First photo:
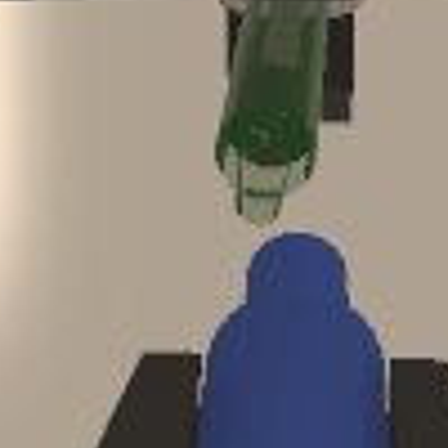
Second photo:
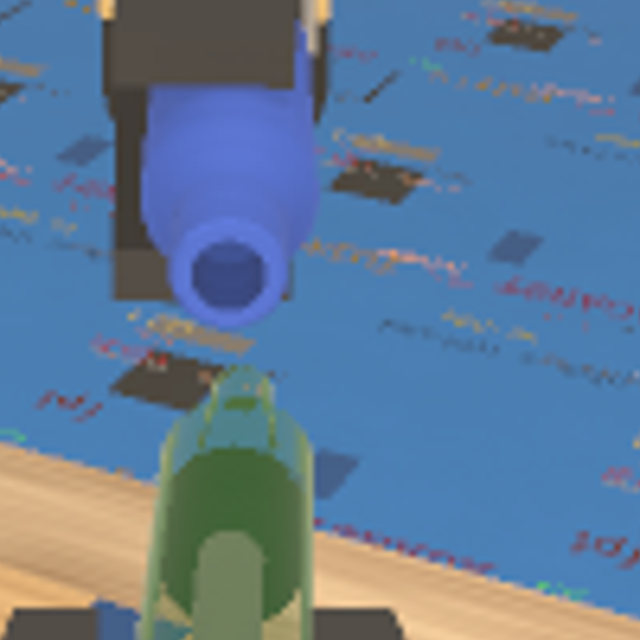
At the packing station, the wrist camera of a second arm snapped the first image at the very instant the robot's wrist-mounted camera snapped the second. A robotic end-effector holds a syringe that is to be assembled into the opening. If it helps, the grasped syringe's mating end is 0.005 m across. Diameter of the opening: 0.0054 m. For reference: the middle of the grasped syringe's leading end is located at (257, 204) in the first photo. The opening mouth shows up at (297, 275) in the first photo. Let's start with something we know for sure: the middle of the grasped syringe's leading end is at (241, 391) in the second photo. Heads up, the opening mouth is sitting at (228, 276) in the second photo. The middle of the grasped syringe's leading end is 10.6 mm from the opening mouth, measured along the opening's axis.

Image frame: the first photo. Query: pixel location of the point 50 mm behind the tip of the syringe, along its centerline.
(286, 16)
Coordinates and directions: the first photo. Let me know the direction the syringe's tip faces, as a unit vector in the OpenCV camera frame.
[-0.05, 0.23, -0.97]
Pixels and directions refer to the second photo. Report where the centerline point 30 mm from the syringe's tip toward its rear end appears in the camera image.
(227, 617)
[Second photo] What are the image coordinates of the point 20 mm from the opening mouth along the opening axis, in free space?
(227, 405)
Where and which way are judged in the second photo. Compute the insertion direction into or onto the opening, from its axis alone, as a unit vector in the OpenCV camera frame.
[-0.01, -0.24, 0.97]
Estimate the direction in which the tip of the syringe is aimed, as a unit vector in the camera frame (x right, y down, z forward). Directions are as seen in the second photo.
[0.01, -0.20, 0.98]
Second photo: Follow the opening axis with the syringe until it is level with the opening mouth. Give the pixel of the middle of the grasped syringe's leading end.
(241, 324)
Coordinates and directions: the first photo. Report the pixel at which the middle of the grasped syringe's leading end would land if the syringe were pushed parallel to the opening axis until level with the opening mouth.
(253, 263)
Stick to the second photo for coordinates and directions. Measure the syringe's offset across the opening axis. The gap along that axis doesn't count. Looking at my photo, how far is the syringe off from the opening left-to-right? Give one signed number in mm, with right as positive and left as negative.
+0.9 mm
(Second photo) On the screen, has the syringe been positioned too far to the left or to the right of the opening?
It has been positioned too far to the right.
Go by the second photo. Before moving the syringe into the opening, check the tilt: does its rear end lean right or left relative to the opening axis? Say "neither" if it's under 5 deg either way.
neither
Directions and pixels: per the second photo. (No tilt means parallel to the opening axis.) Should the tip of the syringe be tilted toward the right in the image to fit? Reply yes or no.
no
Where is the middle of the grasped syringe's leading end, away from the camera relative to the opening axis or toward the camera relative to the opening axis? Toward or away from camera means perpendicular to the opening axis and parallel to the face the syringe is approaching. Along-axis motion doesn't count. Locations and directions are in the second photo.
away
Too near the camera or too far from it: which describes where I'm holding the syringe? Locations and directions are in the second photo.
Too far from it.
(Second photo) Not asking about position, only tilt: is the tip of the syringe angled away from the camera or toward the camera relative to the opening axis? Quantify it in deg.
away, 2 deg
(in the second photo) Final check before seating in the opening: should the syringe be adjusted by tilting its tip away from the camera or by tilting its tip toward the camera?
It should be adjusted by tilting its tip 2° toward the camera.
